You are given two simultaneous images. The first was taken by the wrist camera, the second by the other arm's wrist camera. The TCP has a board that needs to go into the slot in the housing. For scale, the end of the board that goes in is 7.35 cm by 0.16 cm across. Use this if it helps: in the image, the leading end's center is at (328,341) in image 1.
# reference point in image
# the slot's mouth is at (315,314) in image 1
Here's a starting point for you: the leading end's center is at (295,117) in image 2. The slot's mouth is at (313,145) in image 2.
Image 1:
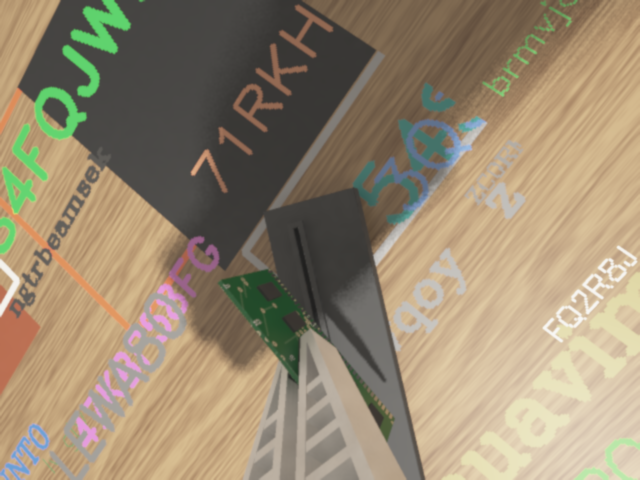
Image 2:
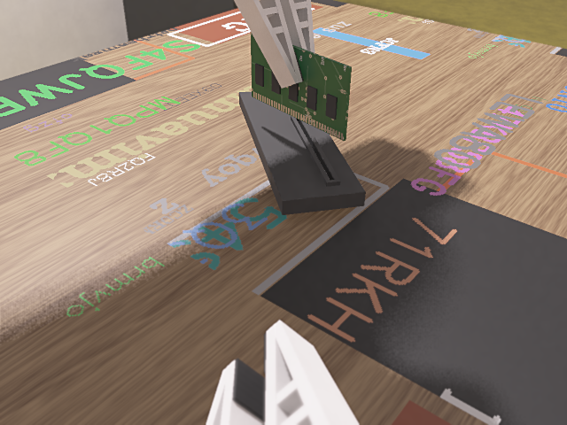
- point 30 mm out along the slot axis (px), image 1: (288,330)
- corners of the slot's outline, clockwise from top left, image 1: (293,231), (298,230), (336,398), (331,399)
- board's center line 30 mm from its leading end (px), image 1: (302,365)
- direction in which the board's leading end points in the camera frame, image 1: [0.30, -0.03, 0.95]
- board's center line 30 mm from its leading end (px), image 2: (296,63)
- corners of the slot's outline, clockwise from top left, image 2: (295,117), (299,117), (333,178), (329,178)
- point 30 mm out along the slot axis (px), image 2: (315,93)
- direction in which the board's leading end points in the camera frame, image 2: [-0.01, 0.83, 0.56]
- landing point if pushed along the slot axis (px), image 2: (295,138)
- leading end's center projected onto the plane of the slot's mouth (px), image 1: (337,333)
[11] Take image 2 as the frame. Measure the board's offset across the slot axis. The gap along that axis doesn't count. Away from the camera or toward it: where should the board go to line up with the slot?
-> Toward it
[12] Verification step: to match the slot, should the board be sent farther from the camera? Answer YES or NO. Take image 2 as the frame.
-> NO
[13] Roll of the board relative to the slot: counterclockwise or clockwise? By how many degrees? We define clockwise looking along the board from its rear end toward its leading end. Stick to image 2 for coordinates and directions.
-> counterclockwise, 29°
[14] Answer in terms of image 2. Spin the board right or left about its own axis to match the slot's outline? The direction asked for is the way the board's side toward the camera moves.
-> left
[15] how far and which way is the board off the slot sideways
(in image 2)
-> 10 mm left
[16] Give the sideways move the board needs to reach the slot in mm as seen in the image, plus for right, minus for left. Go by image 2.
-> +10 mm
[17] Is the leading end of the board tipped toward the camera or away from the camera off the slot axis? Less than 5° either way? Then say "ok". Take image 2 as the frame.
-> ok
